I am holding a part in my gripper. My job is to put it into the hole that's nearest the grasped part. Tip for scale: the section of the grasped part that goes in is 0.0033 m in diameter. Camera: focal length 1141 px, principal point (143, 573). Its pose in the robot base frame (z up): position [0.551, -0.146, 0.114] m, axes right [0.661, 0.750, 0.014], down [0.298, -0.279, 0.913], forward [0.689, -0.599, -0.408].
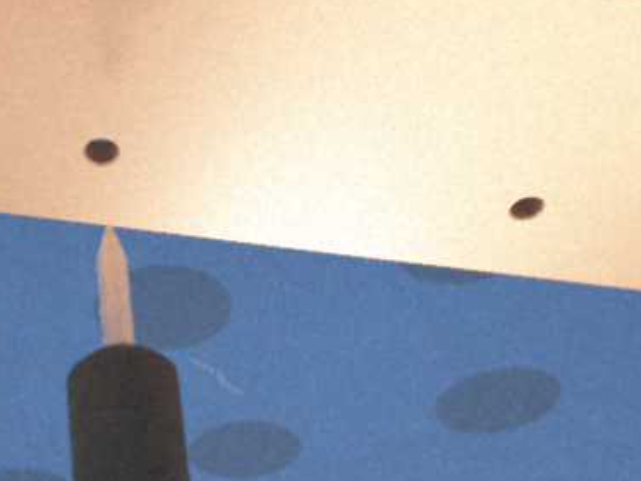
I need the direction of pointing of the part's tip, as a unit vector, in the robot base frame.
[-0.02, -0.07, -1.00]
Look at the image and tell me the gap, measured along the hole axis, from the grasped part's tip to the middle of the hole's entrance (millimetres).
11 mm
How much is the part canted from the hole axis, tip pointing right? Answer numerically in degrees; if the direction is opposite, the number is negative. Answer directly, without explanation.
-4
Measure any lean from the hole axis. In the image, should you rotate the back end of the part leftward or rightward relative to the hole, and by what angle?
Leftward, 4°
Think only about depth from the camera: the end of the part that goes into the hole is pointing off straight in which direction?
Away from the camera
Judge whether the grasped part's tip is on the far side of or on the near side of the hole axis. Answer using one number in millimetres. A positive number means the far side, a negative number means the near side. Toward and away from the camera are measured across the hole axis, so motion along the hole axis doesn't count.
0
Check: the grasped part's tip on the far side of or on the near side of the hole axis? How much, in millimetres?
0 mm
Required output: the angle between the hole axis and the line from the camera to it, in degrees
46°
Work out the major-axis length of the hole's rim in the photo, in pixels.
33 px
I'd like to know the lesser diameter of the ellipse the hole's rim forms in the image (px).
25 px
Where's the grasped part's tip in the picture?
(108, 225)
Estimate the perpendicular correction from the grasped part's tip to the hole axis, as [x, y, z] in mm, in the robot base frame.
[-0.5, -0.6, 0.0]
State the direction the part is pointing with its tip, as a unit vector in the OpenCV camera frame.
[-0.08, -0.90, 0.43]
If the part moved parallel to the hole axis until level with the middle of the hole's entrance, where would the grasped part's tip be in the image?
(108, 152)
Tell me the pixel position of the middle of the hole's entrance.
(101, 152)
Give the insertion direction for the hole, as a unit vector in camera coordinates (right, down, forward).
[-0.01, -0.91, 0.41]
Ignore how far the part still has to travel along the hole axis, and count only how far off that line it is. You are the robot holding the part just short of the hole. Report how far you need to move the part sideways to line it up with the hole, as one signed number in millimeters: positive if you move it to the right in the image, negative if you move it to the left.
-1 mm
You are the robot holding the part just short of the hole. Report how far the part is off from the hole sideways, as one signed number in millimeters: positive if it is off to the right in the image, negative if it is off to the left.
+1 mm
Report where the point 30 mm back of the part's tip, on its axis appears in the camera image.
(129, 457)
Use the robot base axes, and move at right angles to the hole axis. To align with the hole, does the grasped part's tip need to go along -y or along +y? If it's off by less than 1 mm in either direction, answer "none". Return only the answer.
none
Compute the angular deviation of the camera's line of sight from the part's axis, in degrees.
47°
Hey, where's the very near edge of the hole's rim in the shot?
(101, 140)
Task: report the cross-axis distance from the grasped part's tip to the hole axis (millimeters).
1 mm
